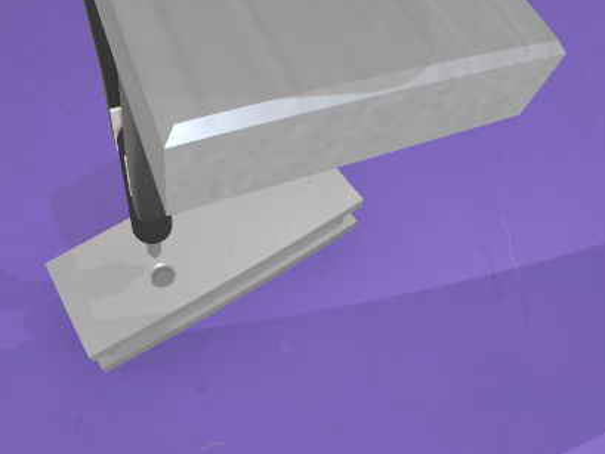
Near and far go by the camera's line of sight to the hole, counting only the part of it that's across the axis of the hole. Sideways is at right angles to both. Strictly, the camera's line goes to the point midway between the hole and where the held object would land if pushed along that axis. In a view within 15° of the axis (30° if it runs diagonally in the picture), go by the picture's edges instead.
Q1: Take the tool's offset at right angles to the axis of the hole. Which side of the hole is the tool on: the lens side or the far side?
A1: the far side

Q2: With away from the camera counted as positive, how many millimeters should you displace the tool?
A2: -4 mm

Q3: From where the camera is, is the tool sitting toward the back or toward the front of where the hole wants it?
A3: back

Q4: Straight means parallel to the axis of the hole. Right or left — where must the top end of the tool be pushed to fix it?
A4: It must be pushed to the left.

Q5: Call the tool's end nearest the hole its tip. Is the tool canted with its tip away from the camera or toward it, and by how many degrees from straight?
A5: Tip away from the camera, 6°

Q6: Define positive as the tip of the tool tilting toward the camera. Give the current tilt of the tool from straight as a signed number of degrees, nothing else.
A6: -6
